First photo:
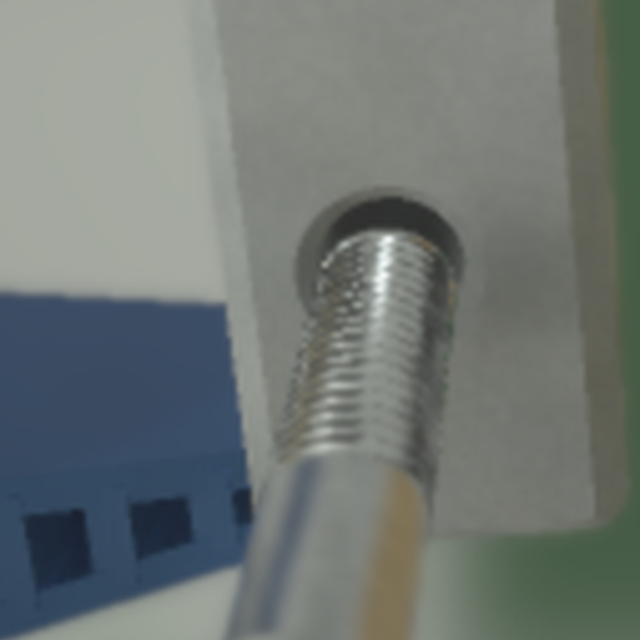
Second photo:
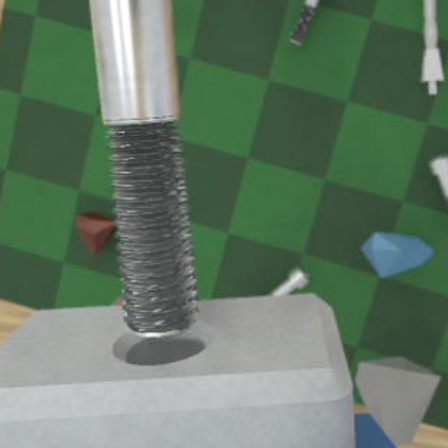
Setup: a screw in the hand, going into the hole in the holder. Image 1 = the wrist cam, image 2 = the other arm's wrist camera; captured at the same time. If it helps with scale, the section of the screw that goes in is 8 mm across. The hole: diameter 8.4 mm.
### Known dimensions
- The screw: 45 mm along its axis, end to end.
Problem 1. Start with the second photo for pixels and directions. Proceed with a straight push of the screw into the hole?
Yes. It's lined up and straight, so guide it straight in.
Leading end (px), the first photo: x=387, y=289
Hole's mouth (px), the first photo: x=390, y=273
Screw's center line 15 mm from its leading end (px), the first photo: x=358, y=441
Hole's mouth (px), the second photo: x=164, y=339
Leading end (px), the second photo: x=163, y=323
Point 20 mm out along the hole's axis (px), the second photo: x=146, y=155
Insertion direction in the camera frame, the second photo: [0.06, 0.99, 0.15]
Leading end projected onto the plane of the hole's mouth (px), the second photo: x=164, y=339
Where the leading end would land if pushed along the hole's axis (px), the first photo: x=390, y=273
